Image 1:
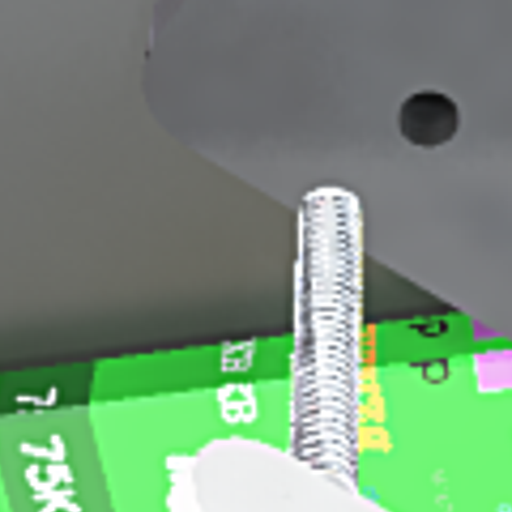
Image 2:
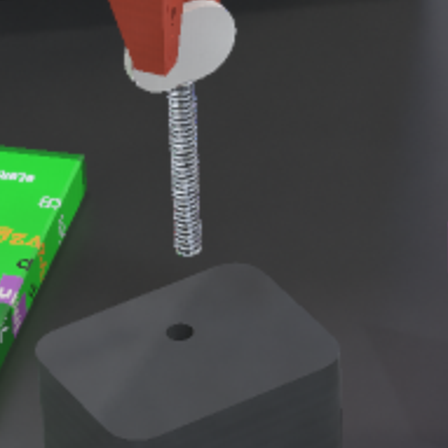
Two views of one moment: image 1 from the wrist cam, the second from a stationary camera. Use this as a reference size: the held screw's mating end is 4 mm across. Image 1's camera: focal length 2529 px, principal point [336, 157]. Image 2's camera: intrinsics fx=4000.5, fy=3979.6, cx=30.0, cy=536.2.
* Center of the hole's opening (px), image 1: [428, 119]
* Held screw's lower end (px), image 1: [330, 211]
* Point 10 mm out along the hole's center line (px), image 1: [430, 194]
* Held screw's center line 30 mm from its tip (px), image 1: [322, 488]
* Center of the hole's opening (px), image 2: [179, 332]
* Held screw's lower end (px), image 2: [188, 249]
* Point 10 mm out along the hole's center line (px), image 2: [176, 278]
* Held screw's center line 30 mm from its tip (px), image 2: [181, 83]
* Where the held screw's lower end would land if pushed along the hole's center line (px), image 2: [191, 306]
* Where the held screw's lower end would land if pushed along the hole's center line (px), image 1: [333, 130]
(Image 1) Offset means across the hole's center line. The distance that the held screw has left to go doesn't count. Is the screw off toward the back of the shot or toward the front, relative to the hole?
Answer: Toward the back
